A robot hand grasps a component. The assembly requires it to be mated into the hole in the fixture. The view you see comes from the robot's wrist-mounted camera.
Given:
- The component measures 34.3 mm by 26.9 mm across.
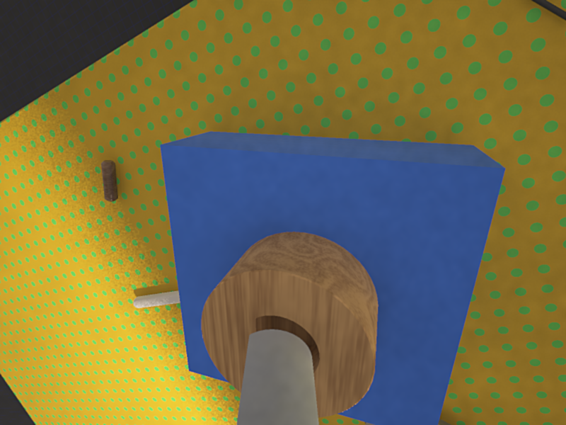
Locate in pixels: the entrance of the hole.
(279, 349)

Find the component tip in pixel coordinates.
(272, 361)

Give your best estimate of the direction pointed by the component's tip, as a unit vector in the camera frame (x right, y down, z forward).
[0.02, -0.35, 0.94]

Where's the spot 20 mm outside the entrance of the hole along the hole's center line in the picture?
(265, 384)

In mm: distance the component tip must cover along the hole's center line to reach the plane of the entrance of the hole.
11.3 mm

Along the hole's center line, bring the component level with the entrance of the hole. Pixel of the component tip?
(280, 342)

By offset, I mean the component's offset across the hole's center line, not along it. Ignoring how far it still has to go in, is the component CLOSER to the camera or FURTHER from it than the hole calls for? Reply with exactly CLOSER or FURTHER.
CLOSER

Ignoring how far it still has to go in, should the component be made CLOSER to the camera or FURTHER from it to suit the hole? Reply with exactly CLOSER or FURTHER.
FURTHER

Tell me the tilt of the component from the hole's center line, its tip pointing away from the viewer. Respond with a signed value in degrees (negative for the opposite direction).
5.8

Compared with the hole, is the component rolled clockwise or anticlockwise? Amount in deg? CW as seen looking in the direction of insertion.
0.0 deg

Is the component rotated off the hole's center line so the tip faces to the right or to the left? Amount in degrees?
Left, 15.6 deg

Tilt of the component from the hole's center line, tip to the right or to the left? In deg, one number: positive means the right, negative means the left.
-15.6
